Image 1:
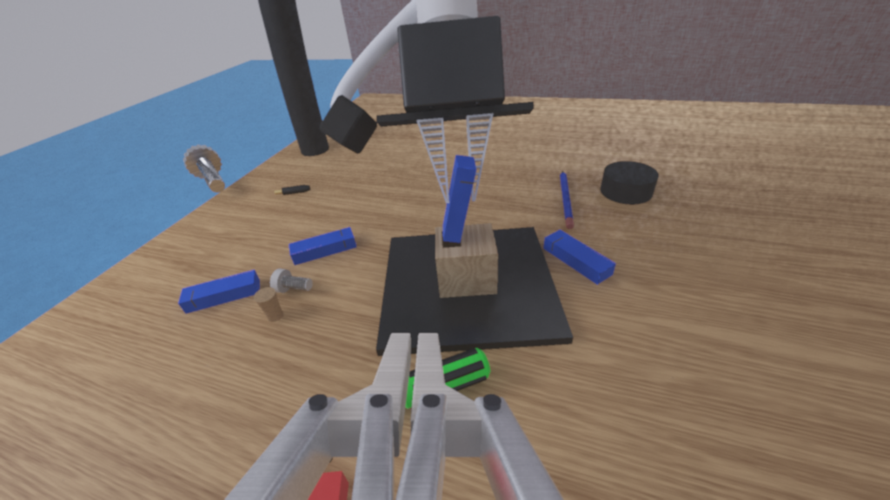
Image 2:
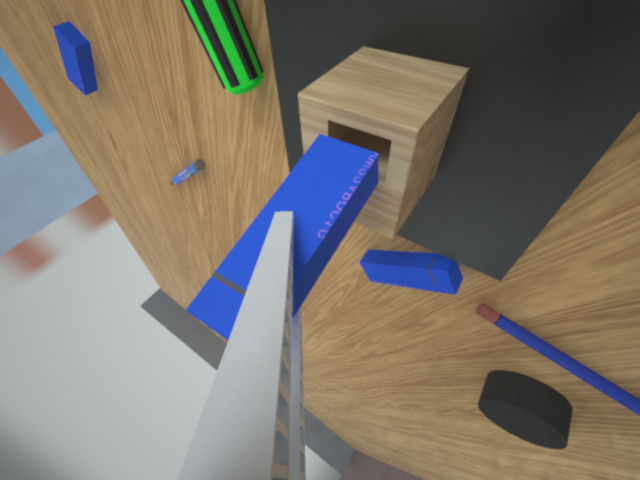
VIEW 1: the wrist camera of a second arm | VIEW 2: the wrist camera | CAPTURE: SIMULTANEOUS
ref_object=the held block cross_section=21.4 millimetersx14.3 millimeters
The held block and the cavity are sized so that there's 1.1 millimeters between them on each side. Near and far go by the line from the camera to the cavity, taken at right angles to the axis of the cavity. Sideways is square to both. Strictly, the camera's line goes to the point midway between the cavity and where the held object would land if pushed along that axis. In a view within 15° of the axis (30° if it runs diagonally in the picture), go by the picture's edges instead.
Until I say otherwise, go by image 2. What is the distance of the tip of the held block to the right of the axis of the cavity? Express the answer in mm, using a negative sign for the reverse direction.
0.0
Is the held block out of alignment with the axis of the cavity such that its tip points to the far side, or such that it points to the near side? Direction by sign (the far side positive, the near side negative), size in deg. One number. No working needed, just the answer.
-10
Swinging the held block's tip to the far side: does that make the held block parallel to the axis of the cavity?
yes
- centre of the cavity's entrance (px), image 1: [451, 238]
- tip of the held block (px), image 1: [451, 234]
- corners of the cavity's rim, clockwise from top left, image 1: [441, 231], [460, 229], [461, 246], [442, 248]
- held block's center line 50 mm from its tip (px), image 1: [461, 182]
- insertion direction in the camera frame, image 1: [0.08, 0.78, 0.62]
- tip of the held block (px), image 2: [350, 157]
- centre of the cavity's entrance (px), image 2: [357, 151]
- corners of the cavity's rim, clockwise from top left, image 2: [327, 119], [391, 140], [385, 181], [328, 159]
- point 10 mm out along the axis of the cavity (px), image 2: [341, 167]
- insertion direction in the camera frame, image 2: [0.56, -0.66, 0.50]
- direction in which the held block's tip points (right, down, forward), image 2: [0.52, -0.79, 0.31]
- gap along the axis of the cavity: 4.5 mm
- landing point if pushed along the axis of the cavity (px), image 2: [357, 151]
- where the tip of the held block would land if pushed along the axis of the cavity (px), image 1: [451, 238]
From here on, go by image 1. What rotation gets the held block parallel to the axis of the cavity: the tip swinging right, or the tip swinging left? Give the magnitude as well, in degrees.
right, 13°
